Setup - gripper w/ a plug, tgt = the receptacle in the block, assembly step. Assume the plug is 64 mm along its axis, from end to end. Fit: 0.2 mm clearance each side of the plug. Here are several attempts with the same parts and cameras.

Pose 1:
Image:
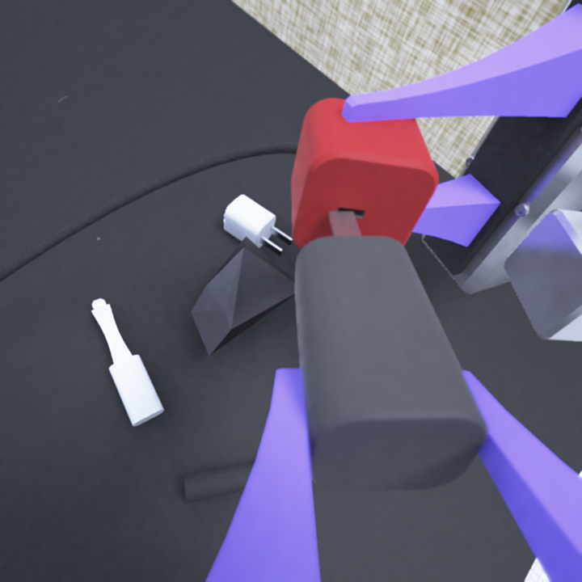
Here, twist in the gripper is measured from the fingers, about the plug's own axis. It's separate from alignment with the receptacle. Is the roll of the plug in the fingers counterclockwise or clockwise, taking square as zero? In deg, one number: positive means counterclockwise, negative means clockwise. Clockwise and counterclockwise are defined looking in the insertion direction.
0

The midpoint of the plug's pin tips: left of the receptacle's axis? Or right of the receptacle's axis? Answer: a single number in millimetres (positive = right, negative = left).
-2

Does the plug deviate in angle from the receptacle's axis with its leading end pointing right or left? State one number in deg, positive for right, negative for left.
-4

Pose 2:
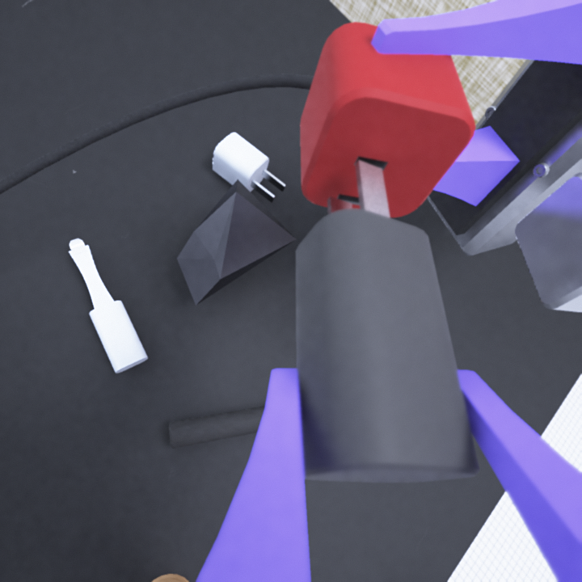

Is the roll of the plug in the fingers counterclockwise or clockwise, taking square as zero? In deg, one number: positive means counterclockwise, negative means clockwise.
-24

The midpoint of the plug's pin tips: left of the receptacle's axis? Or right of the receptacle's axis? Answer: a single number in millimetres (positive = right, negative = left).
-2

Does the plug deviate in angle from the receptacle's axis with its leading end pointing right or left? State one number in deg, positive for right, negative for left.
0

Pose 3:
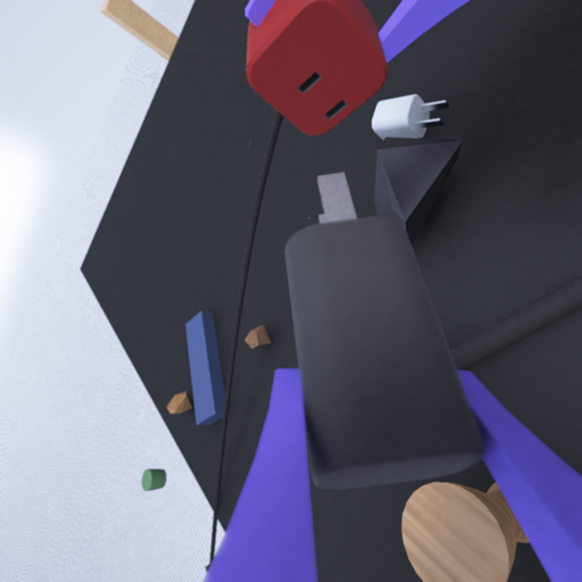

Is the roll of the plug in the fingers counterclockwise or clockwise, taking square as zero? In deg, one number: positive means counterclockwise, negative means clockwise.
6

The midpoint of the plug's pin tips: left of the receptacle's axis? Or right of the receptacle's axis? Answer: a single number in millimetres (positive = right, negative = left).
-1

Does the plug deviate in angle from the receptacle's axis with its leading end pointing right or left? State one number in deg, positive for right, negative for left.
-4

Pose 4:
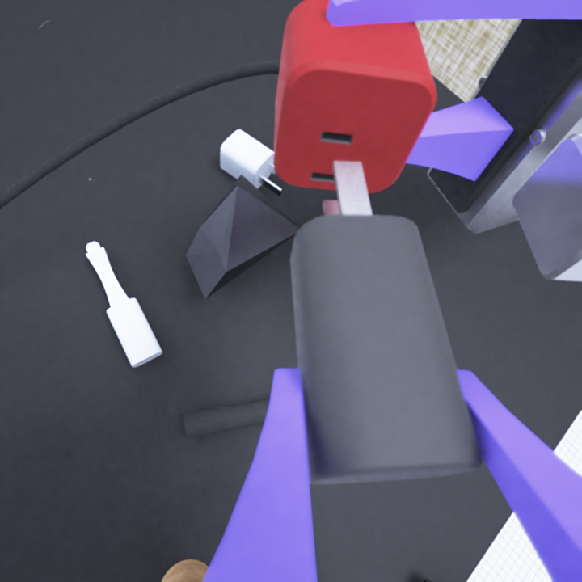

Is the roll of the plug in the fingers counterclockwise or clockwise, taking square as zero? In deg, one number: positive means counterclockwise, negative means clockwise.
-5

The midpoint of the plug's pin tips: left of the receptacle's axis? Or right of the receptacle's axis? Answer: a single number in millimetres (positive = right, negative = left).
2

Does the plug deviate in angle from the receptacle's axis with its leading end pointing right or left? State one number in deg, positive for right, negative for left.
-3

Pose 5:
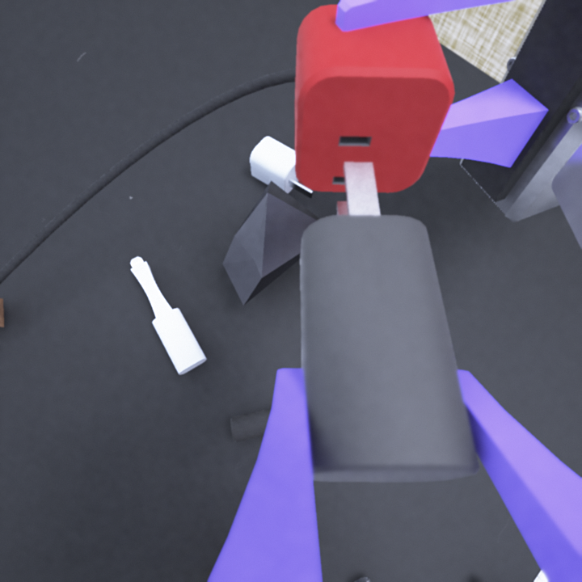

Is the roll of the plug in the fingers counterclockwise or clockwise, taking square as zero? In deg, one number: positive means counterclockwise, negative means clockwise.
0

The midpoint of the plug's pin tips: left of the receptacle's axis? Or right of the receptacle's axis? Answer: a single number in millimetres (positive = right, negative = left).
0

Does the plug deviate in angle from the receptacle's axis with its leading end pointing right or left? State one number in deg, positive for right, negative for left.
0

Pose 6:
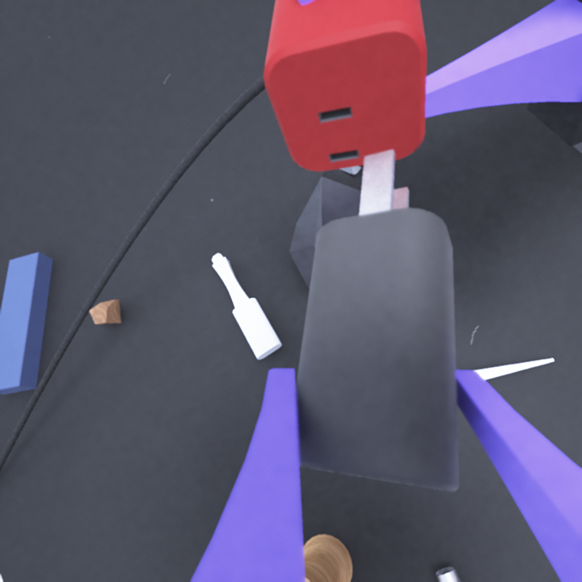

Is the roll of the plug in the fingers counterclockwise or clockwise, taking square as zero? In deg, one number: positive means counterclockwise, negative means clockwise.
30

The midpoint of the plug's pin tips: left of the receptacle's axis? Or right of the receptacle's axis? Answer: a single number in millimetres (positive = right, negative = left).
11

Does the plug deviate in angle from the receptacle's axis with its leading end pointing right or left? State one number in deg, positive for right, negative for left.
5
